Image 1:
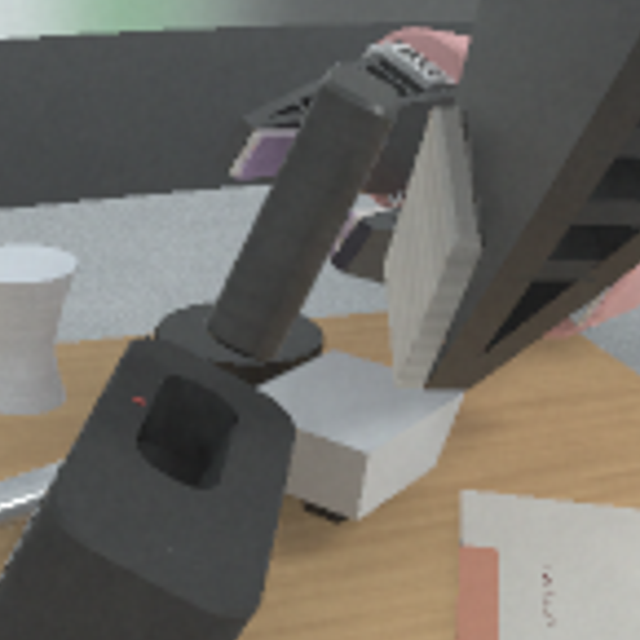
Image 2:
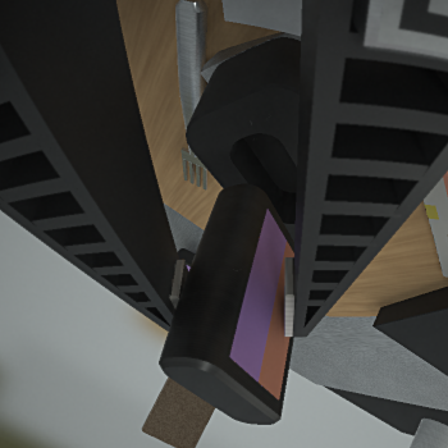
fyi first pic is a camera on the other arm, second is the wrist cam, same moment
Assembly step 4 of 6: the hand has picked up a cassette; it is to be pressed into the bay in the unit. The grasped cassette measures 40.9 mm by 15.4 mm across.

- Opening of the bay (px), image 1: [189, 429]
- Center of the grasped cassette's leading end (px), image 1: [248, 324]
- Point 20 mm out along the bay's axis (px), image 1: [234, 353]
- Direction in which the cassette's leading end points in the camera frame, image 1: [-0.39, 0.83, 0.40]
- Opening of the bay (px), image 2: [276, 183]
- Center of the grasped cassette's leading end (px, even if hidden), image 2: [265, 231]
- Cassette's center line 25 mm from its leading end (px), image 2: [248, 298]
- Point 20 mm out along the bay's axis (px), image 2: [272, 223]
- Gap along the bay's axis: 26.0 mm
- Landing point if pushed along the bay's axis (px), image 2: [272, 177]
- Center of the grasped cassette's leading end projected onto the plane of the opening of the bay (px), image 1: [189, 422]

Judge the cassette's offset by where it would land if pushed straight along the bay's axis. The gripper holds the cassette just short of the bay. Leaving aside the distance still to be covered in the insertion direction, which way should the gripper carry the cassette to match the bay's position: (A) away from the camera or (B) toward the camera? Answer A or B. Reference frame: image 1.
B

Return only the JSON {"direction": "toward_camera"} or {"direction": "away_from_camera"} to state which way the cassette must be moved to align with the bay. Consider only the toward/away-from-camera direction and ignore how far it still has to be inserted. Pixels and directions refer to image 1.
{"direction": "toward_camera"}

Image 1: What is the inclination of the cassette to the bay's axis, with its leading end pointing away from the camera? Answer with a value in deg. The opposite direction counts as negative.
-4

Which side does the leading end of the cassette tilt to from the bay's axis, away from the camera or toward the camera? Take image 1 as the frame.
Toward

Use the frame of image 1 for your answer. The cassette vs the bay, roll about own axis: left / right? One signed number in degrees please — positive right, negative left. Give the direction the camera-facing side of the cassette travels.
-3

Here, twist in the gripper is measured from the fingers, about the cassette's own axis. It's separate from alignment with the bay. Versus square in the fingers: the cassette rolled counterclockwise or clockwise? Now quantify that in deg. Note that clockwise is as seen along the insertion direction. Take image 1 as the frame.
24° counterclockwise

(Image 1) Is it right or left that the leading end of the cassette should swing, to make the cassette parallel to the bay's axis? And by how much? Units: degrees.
4° left

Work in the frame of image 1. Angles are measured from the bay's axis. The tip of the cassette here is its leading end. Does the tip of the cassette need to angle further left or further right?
Further left
